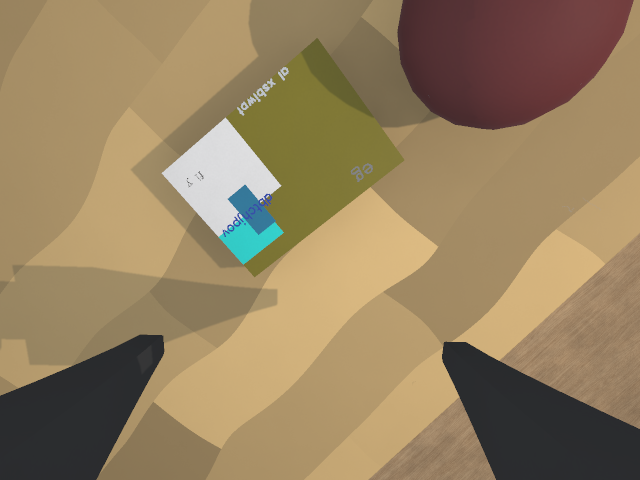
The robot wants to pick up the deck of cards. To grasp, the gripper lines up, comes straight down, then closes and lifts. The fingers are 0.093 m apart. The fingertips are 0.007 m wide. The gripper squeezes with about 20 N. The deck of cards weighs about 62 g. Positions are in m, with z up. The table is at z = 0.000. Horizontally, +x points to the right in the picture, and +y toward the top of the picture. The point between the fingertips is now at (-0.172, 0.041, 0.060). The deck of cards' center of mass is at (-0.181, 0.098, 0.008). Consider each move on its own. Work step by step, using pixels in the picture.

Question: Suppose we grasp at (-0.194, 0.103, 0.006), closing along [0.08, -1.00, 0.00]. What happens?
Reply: Open fingertips: (241, 36) and (267, 257)
Their height above the table: 0.006 m
Way in: a finger hits the deck of cards at (271, 262).
Answer: A finger hits the deck of cards on the way in.

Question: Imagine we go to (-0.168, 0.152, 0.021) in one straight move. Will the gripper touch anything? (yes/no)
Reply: Path of the gripper's tip: (305, 346) to (313, 18)
Height above the table: 0.060 m to 0.021 m
After 0.076 m, a finger hits the ball at (470, 121).
Answer: yes
